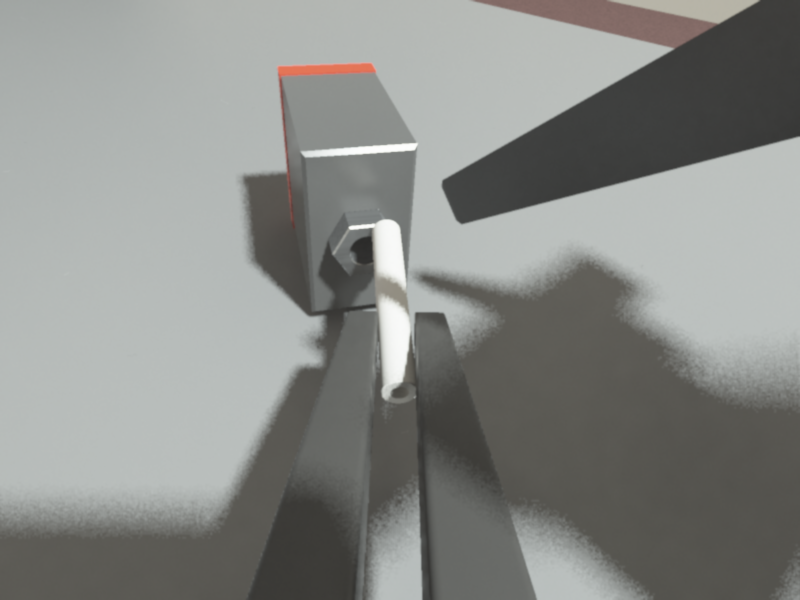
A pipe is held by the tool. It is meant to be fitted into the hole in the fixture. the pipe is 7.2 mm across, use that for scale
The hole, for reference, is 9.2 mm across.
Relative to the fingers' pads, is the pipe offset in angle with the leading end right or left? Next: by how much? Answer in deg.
left, 4°
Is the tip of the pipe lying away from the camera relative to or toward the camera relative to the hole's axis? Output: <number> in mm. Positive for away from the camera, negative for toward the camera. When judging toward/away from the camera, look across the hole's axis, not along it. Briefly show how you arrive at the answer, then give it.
Leading end at x=386, y=231, hole at x=366, y=251
Gap along the axis ≈ 1.8 mm
Pushed straight in, it lands at x=384, y=227
Its miss has a component of 16.1 px toward the camera
Scale that way ≈ 3.03 px/mm
Offset = 16.1 / 3.03 = 5.3 mm
Answer: -5.3
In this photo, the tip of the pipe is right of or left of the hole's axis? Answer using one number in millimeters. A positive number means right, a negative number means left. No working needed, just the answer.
6.6
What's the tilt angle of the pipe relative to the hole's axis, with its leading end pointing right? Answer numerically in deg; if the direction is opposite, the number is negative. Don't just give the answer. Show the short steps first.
Leading end at x=386, y=231
50 mm back along its center line: x=398, y=384
If it were straight, that would be at x=443, y=373
The difference has a component of 45.6 px left
At about 5.09 px/mm, that's 45.6 / 5.09 = 9.0 mm
Its tail end leans asin(9.0 / 50) = 10° that way, so its leading end points right
Answer: 10
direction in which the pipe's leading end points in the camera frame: [-0.07, -0.69, 0.72]
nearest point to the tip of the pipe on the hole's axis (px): x=368, y=255
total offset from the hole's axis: 8.5 mm
